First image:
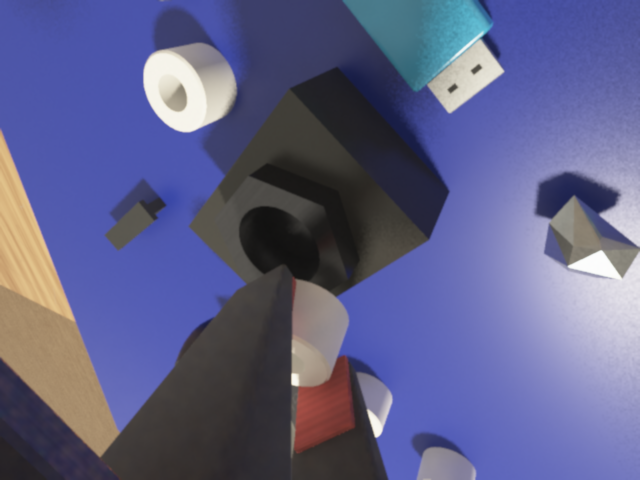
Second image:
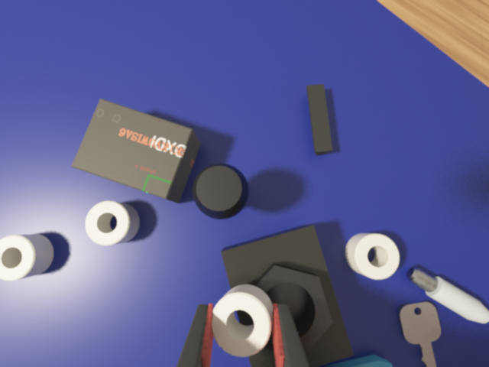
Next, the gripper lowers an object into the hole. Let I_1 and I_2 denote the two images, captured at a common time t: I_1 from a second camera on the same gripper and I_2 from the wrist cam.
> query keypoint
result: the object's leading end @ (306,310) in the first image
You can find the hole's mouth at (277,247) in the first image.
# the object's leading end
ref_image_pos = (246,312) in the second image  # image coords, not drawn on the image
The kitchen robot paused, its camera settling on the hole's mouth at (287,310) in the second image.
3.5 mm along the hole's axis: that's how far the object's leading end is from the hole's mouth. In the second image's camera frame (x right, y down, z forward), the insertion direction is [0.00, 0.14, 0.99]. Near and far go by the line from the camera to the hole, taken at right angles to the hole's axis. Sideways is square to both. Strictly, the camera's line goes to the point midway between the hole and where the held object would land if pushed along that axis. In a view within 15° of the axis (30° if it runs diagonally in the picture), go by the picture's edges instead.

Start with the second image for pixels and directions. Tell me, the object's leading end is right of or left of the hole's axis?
left
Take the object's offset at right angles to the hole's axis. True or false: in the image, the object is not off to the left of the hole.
False
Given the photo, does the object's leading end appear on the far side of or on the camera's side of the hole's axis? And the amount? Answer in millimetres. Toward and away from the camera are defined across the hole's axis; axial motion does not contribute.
camera's side, 5 mm
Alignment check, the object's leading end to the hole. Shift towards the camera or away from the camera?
away
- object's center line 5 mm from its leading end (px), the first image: (300,325)
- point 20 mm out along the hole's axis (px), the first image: (231,295)
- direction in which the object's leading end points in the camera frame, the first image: [0.33, -0.64, 0.69]
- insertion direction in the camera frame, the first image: [0.43, -0.51, 0.75]
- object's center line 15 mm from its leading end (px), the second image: (240,324)
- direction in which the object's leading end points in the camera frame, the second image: [0.17, 0.13, 0.98]
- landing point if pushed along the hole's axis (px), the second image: (246,310)
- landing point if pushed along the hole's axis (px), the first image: (312,301)
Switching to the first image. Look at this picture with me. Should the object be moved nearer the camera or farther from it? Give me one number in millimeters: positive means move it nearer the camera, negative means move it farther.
+8 mm
